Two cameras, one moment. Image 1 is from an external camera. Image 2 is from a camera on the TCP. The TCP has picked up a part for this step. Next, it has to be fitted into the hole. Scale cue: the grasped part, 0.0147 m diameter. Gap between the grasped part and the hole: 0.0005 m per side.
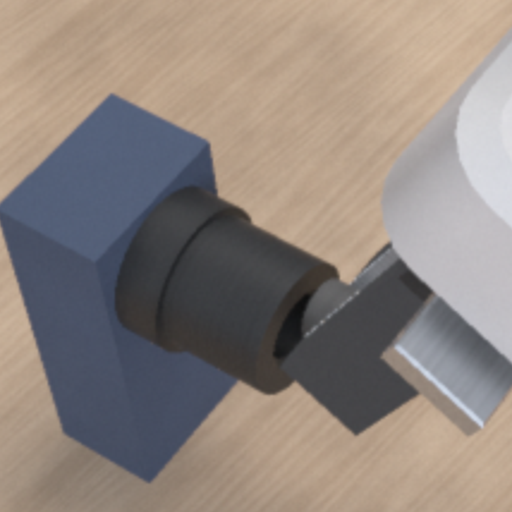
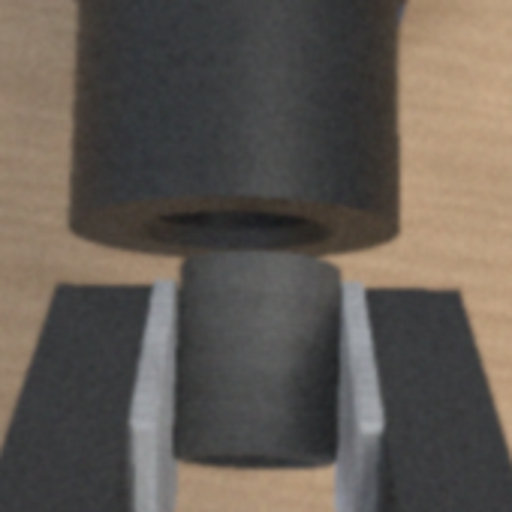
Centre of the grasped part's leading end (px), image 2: [260, 269]
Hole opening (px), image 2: [234, 231]
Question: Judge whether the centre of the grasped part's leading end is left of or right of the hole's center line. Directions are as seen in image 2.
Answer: Right
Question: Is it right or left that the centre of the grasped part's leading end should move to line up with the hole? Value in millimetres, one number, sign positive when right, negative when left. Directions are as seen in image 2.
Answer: -2.5
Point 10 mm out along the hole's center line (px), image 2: [232, 335]
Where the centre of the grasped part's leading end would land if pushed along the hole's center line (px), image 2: [261, 215]
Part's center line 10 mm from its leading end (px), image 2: [256, 379]
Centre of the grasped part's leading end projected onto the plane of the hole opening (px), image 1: [303, 299]
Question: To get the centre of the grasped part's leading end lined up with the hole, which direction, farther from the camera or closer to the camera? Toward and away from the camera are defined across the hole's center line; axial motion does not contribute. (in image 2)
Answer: Farther
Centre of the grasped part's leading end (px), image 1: [322, 309]
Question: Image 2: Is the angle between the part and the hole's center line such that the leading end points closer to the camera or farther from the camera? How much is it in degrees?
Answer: 2.4 degrees farther
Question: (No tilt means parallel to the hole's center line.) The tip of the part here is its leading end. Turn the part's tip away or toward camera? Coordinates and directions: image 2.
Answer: toward
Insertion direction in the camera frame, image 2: [0.01, -0.97, 0.25]
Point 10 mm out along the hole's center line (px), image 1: [336, 349]
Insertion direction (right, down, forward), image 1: [-0.83, -0.43, 0.36]
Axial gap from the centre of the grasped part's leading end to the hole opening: 5.0 mm
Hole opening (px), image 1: [299, 329]
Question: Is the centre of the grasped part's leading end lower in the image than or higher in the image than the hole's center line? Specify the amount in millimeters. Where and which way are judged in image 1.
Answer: 6.2 mm higher
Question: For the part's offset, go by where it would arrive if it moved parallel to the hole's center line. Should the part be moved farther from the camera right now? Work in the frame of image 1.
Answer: Yes
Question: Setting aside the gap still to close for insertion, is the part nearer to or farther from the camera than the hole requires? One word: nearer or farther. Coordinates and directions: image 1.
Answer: nearer
